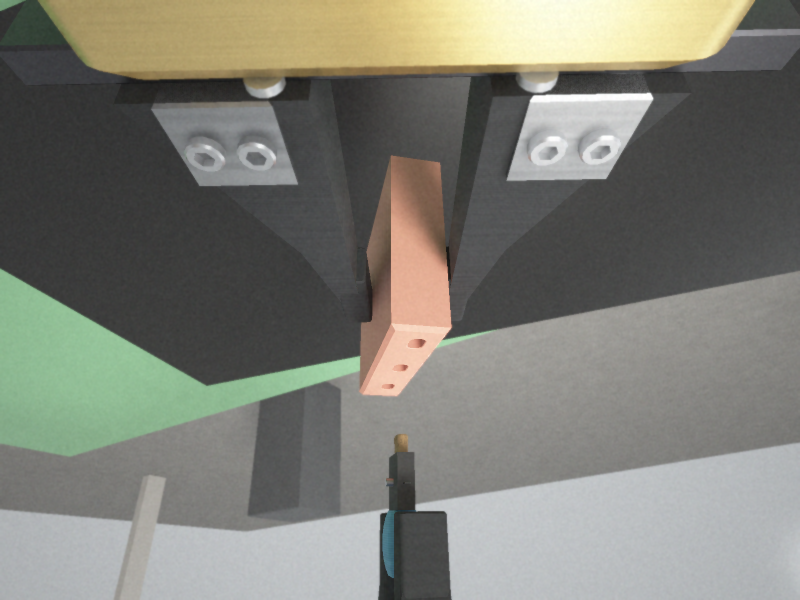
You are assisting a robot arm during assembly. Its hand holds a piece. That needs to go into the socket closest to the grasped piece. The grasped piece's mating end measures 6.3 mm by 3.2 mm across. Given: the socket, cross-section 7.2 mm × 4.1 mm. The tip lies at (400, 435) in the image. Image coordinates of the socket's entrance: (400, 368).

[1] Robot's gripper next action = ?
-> It's lined up and straight, so slide it straight in.

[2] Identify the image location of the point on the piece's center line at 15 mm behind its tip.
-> (401, 494)

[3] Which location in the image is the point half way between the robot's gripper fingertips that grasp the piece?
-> (409, 512)

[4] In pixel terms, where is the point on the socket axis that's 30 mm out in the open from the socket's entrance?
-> (401, 475)

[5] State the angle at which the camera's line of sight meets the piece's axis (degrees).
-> 80.7°

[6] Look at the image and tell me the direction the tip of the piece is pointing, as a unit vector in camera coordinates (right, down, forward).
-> [-0.01, -0.89, 0.45]

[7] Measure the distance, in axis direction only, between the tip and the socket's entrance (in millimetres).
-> 19.7 mm

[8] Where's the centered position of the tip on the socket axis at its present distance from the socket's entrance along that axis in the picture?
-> (400, 435)
